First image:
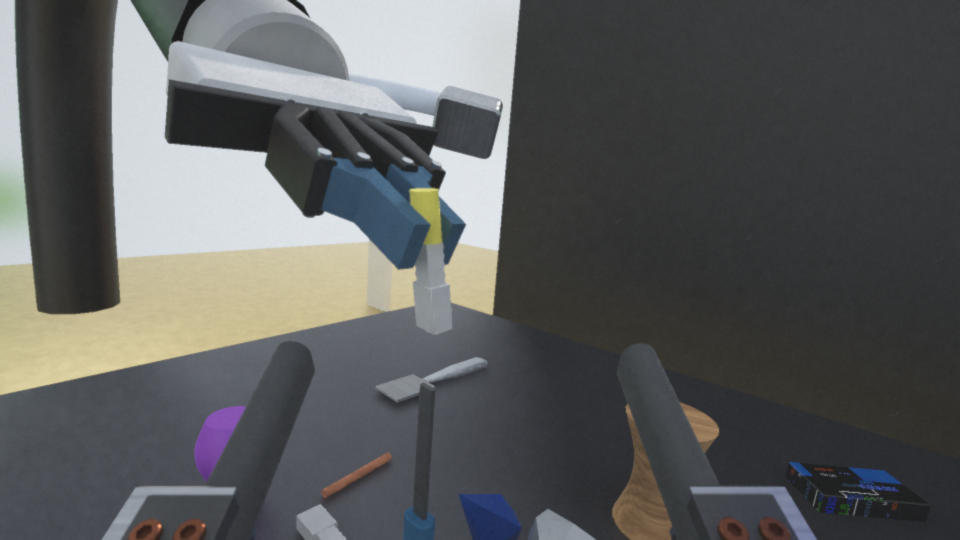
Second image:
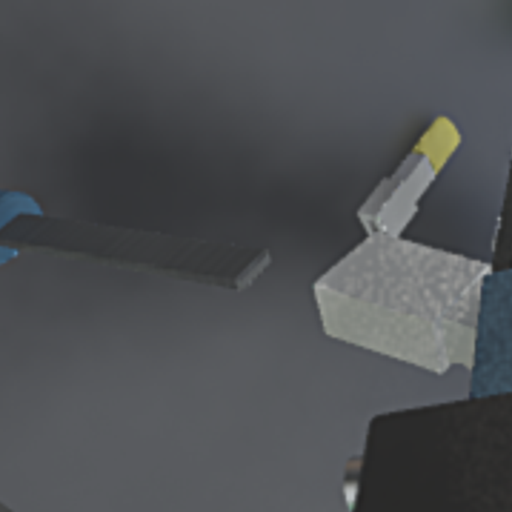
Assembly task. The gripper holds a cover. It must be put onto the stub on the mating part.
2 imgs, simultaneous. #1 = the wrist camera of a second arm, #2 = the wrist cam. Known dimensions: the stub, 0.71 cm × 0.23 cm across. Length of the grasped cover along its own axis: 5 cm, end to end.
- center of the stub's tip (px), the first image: (427, 385)
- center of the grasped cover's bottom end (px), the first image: (434, 327)
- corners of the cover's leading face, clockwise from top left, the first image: (415, 325), (434, 320), (453, 329), (434, 336)
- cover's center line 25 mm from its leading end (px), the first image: (429, 261)
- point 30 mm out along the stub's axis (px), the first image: (432, 306)
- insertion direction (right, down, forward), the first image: [-0.08, 0.98, 0.19]
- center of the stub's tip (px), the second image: (256, 270)
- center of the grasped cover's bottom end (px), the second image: (350, 282)
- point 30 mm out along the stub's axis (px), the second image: (432, 300)
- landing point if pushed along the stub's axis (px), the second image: (230, 262)
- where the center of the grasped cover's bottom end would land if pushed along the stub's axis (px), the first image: (430, 380)
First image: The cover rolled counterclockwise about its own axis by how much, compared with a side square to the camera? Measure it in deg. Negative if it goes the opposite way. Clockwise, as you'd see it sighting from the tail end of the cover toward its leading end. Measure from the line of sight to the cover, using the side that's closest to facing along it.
31
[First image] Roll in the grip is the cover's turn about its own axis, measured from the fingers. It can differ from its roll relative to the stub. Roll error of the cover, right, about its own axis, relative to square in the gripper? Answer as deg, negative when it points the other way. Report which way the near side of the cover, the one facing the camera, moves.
-8
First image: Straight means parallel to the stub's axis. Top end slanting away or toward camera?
toward
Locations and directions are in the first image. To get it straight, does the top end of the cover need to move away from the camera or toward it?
Away
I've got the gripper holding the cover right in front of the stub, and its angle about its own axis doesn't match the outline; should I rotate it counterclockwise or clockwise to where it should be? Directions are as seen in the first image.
Rotate it 8° counterclockwise.
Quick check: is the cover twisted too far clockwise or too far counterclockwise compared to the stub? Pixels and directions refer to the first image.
clockwise
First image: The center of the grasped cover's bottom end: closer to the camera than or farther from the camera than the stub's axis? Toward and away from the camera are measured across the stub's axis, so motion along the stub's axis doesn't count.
farther
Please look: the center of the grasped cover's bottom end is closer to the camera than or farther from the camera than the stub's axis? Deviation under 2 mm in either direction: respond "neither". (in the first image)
farther
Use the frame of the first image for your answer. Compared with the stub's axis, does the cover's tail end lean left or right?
left
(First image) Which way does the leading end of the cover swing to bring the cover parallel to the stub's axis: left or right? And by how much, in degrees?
7° left
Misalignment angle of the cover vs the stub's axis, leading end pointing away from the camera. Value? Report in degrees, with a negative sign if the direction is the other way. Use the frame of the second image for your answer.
-5
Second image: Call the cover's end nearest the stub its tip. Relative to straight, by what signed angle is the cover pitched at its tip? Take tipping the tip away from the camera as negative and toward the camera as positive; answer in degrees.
+5°
